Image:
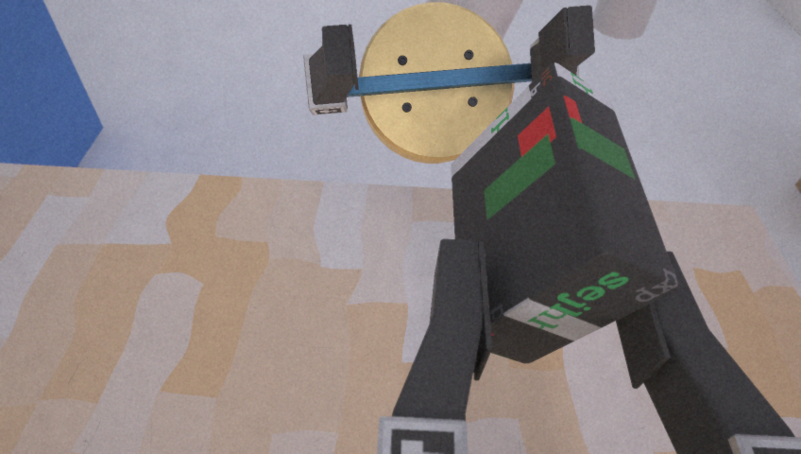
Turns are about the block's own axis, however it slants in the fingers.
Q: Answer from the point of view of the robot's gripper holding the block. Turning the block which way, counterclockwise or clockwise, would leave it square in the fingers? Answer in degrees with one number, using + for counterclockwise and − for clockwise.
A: +30

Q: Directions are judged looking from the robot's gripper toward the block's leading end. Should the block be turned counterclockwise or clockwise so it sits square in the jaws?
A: Counterclockwise

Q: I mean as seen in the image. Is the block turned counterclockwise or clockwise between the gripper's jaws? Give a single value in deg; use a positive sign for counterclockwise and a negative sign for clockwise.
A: -30
